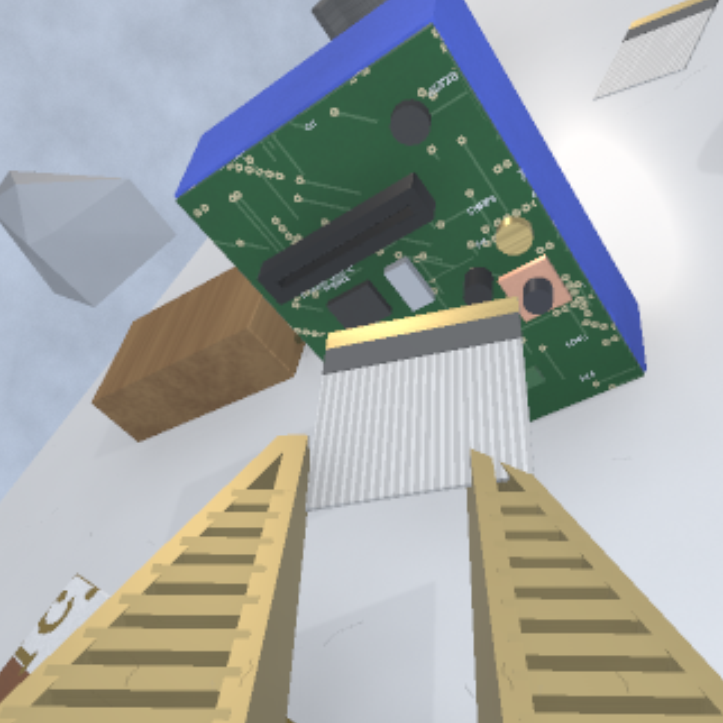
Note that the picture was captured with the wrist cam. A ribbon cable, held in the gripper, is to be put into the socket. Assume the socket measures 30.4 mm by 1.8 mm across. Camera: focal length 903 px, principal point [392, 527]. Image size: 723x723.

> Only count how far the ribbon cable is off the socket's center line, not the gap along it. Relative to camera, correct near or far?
Far
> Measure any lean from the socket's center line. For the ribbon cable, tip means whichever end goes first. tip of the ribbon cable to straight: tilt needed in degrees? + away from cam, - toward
-3°
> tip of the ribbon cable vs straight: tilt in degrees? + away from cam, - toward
+3°
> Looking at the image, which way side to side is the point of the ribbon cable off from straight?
Left
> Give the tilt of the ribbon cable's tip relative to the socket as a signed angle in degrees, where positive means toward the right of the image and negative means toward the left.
-3°
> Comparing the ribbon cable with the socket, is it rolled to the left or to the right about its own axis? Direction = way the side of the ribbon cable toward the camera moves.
Right
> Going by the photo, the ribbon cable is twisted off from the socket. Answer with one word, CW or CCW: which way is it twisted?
CW
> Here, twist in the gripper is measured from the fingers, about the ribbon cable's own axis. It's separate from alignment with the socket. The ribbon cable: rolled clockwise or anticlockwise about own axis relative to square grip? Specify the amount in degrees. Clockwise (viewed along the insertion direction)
Anticlockwise, 15 degrees
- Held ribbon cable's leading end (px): [421, 317]
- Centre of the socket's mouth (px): [342, 250]
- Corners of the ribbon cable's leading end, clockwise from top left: [329, 332], [515, 296], [516, 301], [331, 337]
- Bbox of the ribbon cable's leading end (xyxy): [329, 296, 516, 337]
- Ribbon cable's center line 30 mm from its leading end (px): [417, 454]
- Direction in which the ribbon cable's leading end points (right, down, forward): [0.04, -0.75, 0.66]
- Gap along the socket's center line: 30 mm
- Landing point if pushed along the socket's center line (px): [434, 208]
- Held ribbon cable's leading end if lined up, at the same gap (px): [317, 358]
